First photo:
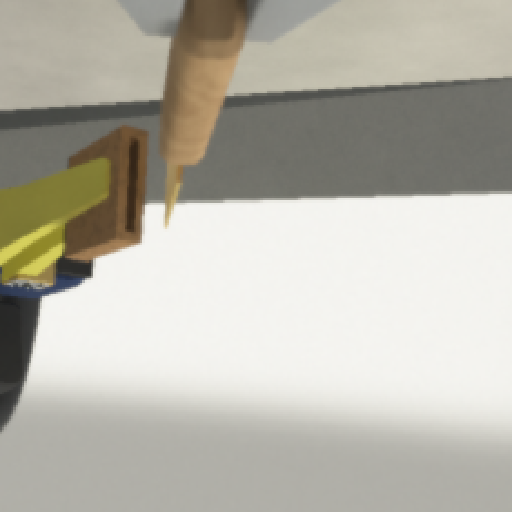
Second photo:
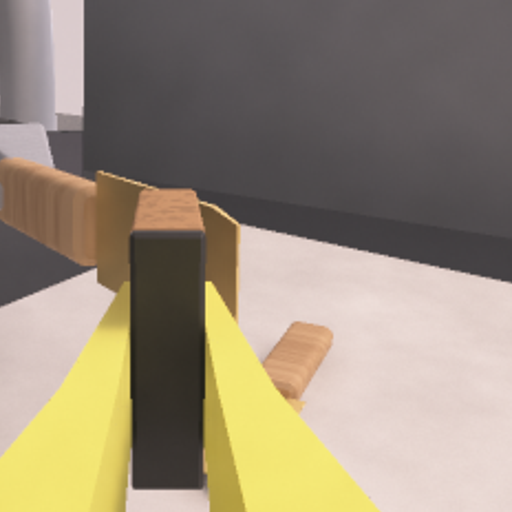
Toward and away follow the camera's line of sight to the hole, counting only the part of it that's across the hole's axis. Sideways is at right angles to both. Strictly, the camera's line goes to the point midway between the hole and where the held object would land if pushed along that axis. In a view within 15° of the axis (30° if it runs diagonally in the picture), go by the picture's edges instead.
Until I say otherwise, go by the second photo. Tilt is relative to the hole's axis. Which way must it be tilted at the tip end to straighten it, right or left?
left

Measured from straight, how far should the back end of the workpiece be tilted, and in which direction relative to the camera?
7°, away from the camera

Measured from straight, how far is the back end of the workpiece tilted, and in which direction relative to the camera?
7°, toward the camera

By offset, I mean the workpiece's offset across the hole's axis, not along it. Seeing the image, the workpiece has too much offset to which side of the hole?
The right

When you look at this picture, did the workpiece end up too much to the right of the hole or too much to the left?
right
